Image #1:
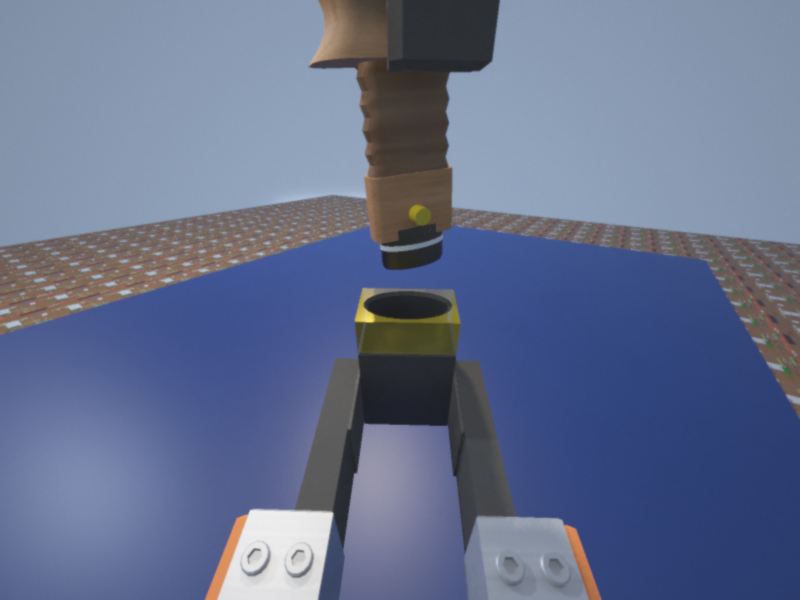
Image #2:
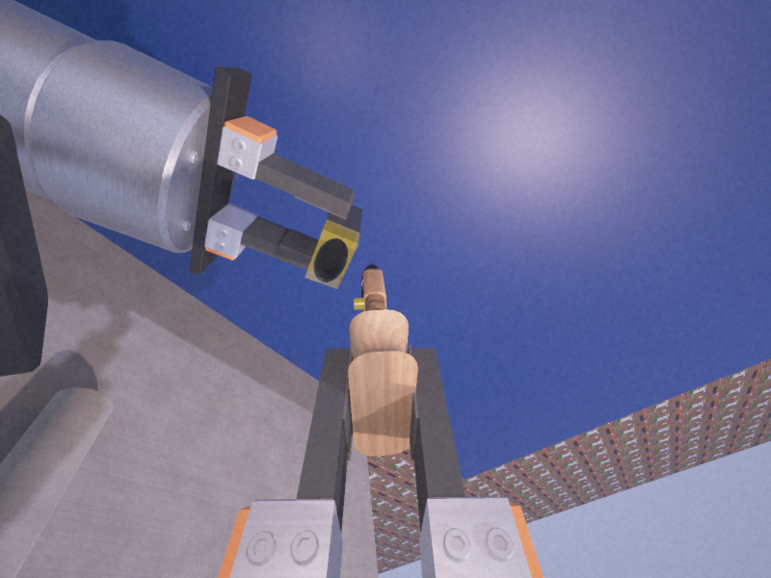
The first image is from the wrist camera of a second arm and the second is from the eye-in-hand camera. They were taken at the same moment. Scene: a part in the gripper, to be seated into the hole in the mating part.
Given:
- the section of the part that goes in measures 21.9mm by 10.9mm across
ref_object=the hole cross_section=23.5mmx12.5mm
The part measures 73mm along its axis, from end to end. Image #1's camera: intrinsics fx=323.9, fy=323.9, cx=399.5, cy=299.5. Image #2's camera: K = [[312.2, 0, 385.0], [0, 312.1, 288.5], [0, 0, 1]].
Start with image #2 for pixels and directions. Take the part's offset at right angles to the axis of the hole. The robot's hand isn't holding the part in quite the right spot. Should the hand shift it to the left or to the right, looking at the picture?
It should shift it to the left.
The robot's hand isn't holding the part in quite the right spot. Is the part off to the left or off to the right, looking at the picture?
It's off to the right.
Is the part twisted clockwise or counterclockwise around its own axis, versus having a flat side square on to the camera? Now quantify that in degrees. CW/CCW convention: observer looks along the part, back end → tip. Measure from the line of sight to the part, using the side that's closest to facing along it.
Clockwise, 3°
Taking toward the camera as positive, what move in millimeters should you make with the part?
7.3 mm
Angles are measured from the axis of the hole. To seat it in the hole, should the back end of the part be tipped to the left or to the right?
left
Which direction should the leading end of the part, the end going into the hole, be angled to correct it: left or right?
right
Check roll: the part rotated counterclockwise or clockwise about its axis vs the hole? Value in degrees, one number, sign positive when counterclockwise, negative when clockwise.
24
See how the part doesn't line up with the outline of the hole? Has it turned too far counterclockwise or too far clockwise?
counterclockwise
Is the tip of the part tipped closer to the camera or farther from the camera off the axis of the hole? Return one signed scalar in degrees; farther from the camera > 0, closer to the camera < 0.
3
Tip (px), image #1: (413, 261)
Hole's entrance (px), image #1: (407, 304)
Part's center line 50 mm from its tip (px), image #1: (404, 85)
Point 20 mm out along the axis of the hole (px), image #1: (408, 239)
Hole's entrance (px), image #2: (330, 261)
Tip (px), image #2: (372, 282)
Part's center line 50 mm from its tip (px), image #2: (378, 355)
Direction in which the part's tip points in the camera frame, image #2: [-0.08, -0.53, 0.84]
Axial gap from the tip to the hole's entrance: 2.5 mm
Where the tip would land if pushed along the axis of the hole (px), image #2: (372, 280)
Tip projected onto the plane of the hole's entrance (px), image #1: (413, 267)
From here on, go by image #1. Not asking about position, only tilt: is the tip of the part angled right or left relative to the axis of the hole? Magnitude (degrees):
Right, 4°
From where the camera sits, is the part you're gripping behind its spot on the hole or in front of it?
Behind
